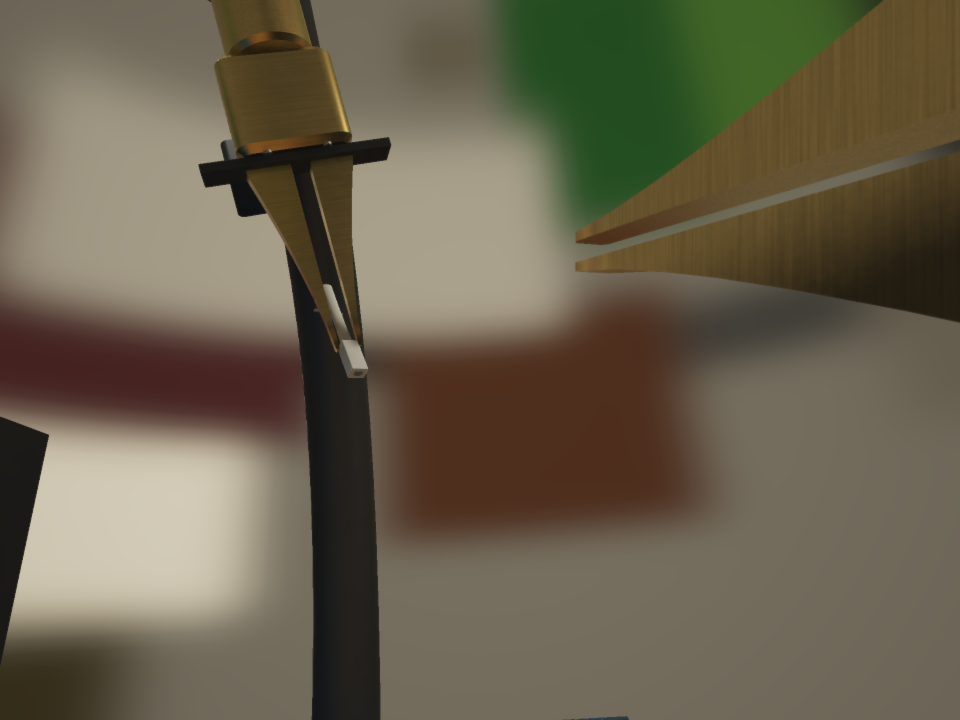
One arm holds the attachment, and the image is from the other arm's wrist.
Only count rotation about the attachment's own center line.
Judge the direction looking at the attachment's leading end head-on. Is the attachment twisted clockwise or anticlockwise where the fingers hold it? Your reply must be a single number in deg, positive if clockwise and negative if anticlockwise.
23

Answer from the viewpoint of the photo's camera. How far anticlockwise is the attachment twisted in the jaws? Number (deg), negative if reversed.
-23
